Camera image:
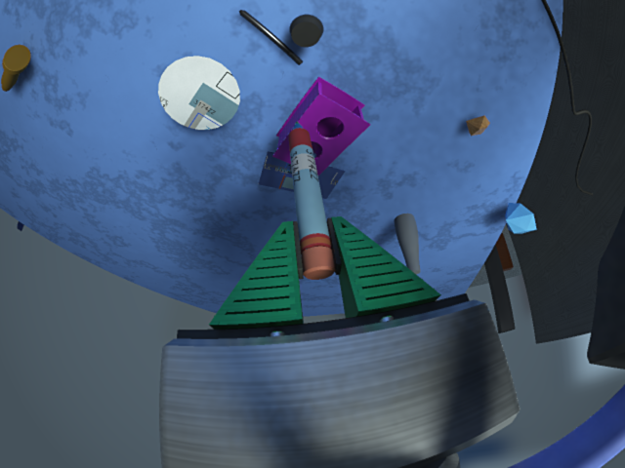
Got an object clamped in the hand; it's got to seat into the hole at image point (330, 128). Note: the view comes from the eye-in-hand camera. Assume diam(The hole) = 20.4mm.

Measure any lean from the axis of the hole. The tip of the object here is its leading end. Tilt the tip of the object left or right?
Right

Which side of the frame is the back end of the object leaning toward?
Right

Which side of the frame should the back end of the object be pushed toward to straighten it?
Left

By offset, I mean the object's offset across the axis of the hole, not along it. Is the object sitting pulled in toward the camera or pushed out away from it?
Pulled in toward the camera, 13 mm.

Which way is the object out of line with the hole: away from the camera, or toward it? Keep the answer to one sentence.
It is out of line toward the camera.

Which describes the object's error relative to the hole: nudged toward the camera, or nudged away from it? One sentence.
It's nudged toward the camera.

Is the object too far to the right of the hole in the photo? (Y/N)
N

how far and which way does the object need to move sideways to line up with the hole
24 mm right
